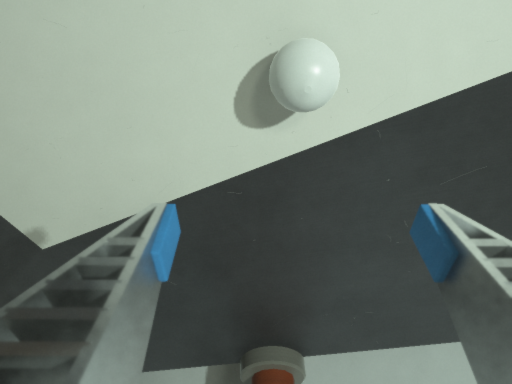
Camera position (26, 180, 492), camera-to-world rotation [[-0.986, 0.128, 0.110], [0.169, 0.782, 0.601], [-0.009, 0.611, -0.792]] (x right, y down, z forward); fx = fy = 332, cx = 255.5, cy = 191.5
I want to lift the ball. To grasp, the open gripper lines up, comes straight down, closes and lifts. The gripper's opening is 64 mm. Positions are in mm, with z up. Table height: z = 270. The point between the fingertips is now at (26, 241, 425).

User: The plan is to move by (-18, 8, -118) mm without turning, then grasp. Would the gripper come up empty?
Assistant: Yes

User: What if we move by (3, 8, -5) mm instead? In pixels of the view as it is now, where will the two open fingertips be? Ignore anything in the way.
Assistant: (179, 227) and (392, 227)

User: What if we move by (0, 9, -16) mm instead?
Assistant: (196, 205) and (392, 205)

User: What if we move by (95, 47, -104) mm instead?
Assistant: (89, 180) and (189, 180)

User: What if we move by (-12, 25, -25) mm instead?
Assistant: (243, 217) and (415, 217)

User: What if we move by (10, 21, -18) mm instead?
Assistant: (180, 230) and (360, 230)

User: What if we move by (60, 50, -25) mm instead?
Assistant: (94, 278) and (239, 279)

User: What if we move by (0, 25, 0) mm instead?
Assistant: (202, 274) and (404, 275)

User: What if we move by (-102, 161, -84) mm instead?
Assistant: (402, 285) and (490, 286)
